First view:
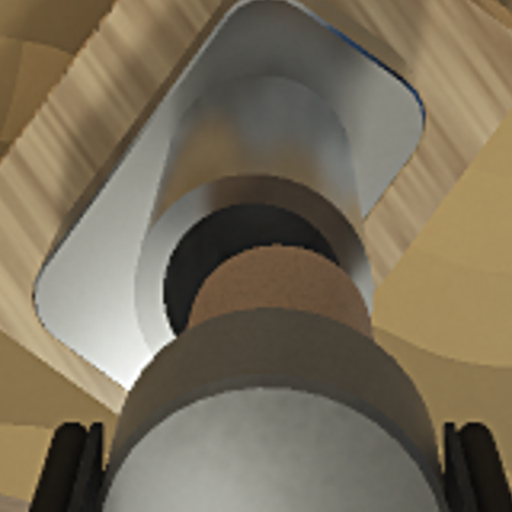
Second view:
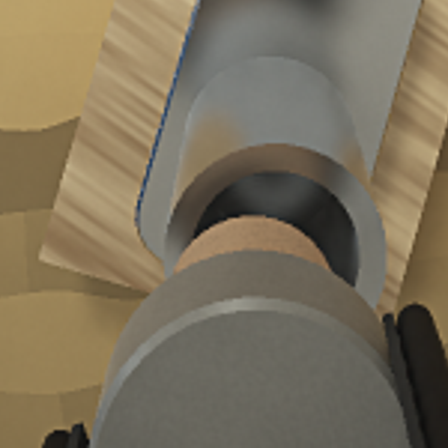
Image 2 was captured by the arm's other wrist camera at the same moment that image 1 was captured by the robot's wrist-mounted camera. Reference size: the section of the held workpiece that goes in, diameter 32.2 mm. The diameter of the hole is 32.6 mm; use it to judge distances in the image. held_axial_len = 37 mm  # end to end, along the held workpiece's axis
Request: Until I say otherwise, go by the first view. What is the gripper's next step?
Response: Tilt the held workpiece's rear end 3° towards the camera, pivoting on its leading end. Move the held workpiece 4.8 mm left. Then push it straight in.
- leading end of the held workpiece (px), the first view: (280, 333)
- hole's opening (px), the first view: (253, 292)
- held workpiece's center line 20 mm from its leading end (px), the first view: (276, 435)
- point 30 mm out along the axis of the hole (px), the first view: (246, 425)
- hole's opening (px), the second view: (275, 256)
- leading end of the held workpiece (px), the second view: (252, 305)
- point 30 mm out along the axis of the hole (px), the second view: (281, 376)
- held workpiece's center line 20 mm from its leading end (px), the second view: (253, 386)
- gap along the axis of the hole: 10.9 mm
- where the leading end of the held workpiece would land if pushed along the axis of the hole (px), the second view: (252, 266)
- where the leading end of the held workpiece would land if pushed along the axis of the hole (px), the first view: (280, 291)
